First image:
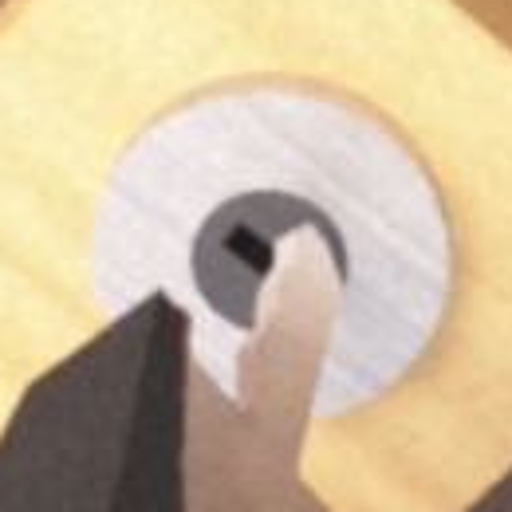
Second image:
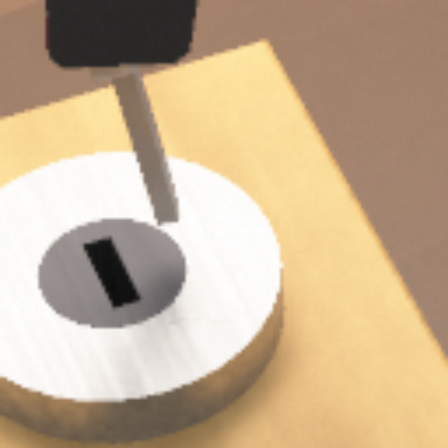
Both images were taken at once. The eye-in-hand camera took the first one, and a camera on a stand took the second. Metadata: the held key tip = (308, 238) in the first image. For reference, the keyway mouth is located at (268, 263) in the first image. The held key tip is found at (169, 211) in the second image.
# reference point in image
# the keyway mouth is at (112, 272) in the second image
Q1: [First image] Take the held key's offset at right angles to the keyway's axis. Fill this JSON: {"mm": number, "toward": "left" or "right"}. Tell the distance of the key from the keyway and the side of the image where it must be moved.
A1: {"mm": 3.0, "toward": "left"}

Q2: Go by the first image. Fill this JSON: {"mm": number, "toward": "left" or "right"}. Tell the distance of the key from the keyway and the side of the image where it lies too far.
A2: {"mm": 3.0, "toward": "right"}

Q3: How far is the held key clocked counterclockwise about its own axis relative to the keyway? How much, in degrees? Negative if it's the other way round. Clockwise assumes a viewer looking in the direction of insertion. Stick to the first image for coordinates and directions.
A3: -13

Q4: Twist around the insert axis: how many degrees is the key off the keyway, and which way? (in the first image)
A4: 13°, clockwise

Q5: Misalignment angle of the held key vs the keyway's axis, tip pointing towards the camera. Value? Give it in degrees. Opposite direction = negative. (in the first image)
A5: +8

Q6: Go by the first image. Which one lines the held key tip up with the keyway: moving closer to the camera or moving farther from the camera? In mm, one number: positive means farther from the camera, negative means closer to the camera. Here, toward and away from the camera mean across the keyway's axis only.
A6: +5.3

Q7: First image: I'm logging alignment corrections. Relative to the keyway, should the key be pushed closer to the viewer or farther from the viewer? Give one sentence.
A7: It should be pushed farther from the viewer.

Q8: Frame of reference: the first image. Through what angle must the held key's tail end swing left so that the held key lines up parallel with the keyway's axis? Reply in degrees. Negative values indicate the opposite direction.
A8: -3

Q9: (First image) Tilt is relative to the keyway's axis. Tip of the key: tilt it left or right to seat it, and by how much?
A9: Left by 3°
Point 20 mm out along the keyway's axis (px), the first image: (249, 363)
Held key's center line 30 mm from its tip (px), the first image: (252, 446)
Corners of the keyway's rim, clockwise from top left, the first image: (240, 221), (317, 282), (297, 304), (219, 243)
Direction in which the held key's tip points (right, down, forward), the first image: [0.16, -0.55, 0.82]
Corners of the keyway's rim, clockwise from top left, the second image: (82, 245), (110, 236), (142, 300), (113, 309)
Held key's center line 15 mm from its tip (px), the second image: (136, 106)
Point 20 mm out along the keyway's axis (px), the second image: (96, 118)
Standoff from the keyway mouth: 5.5 mm
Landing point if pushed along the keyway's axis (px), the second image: (172, 253)
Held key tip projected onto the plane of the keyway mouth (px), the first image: (312, 214)
